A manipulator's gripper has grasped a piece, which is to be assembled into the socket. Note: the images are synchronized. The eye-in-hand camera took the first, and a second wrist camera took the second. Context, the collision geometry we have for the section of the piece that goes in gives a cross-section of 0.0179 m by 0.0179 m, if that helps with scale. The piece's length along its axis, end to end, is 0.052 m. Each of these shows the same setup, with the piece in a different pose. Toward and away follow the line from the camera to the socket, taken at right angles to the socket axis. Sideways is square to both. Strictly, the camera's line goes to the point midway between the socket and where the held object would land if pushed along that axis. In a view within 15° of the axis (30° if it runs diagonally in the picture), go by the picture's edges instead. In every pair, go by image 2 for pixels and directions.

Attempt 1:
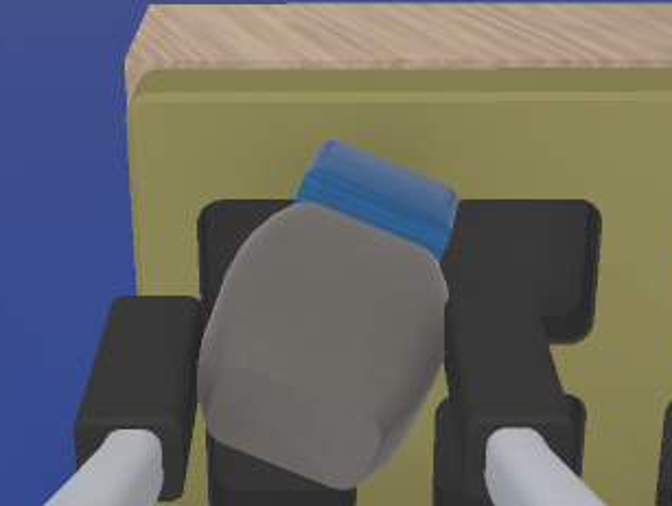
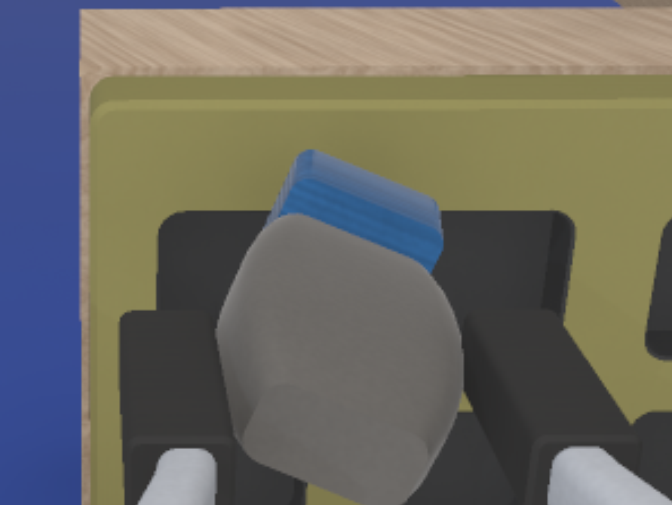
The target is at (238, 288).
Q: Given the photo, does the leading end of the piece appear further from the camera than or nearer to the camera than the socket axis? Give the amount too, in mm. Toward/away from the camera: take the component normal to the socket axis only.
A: 4.9 mm nearer

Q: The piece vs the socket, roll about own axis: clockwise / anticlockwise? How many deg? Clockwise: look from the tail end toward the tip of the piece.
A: 20.4° clockwise

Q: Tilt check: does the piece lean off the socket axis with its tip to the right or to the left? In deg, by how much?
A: 8.7° right

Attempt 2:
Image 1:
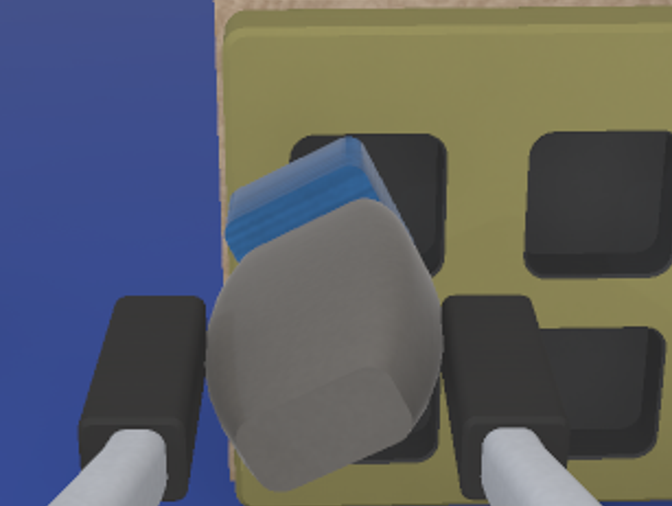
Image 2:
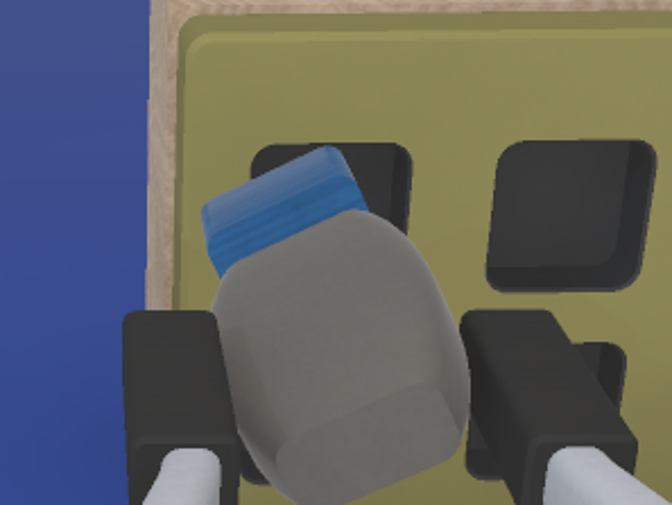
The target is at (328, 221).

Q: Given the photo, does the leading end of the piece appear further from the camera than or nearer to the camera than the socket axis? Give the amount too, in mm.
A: 5.1 mm nearer

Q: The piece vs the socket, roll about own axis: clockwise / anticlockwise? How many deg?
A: 27.0° anticlockwise

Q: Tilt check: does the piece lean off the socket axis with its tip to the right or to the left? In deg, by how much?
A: 2.4° right

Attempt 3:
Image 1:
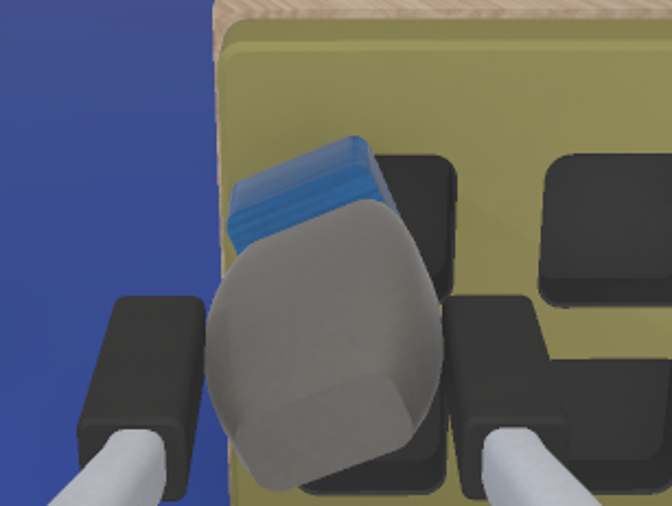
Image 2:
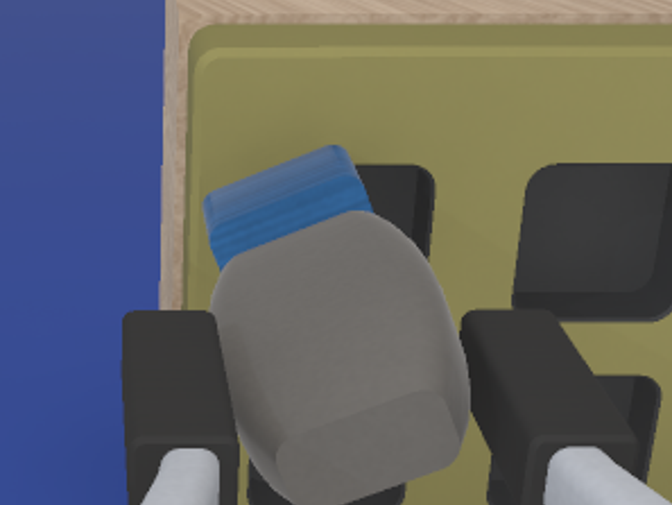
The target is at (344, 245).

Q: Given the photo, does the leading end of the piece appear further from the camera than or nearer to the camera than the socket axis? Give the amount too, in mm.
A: 4.2 mm nearer

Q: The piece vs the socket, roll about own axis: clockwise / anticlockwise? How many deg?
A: 23.0° anticlockwise

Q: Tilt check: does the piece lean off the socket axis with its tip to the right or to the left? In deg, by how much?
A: 0.2° right
